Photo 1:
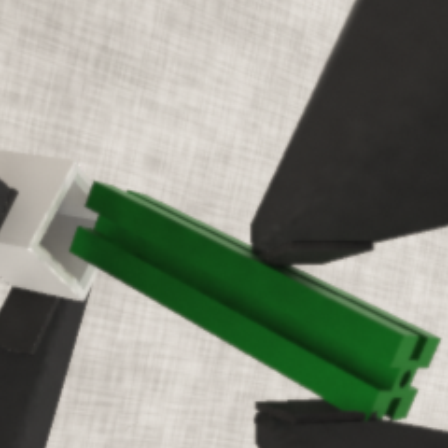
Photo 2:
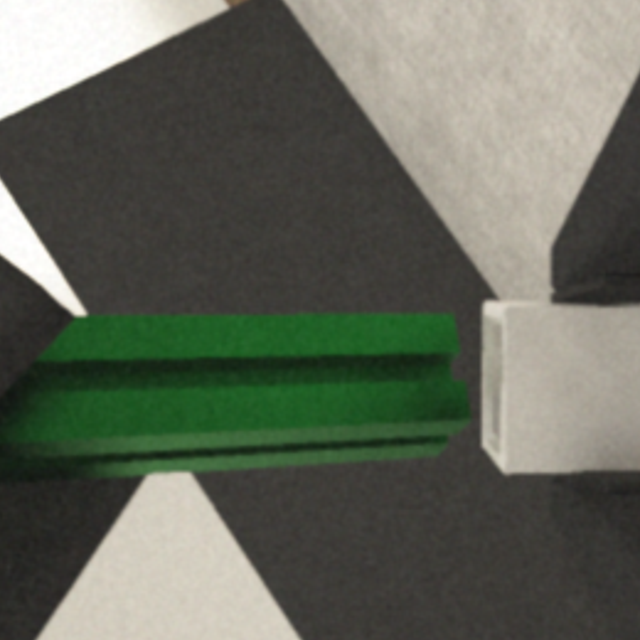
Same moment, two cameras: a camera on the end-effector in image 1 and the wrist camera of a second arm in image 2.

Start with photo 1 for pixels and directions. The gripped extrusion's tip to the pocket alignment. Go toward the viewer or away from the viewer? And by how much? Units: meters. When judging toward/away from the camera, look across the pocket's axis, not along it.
0.0005 m toward

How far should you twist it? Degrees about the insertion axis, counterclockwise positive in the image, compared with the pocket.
-27

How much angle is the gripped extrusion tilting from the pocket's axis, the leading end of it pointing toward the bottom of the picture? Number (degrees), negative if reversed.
-14

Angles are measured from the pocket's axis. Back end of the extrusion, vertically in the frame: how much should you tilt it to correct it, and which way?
14°, up

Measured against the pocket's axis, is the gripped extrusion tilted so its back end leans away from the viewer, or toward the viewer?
toward

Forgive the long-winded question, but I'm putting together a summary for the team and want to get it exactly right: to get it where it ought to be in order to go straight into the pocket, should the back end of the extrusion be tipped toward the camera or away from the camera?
Away

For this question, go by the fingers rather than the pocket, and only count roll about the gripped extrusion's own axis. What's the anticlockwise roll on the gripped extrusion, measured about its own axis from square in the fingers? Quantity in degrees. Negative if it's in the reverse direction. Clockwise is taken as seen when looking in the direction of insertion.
-3

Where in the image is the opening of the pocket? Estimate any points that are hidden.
(80, 233)

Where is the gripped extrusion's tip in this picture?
(108, 222)

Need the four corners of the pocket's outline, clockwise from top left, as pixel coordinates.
(77, 180), (114, 223), (83, 283), (43, 244)

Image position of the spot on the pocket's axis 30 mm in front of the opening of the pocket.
(203, 254)

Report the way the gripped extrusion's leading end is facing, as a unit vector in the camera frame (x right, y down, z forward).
[-0.76, -0.41, 0.50]

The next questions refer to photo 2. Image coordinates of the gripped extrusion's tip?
(444, 386)

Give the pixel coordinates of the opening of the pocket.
(492, 381)

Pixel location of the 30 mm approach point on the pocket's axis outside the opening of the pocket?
(262, 381)

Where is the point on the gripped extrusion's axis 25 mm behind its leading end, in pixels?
(258, 393)

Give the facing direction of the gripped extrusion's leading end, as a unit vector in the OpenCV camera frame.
[0.90, -0.03, 0.44]

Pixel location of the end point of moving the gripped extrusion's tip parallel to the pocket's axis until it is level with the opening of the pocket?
(489, 386)

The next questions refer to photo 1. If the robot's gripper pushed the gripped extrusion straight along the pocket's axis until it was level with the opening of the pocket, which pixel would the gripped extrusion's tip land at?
(84, 218)

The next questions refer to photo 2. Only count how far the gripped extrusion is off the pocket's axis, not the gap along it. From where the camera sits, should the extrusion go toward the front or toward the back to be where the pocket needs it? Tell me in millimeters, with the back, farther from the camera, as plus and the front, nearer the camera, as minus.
-3.1 mm

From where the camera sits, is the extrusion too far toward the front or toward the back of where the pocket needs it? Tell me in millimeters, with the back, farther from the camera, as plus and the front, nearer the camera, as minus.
+3.1 mm
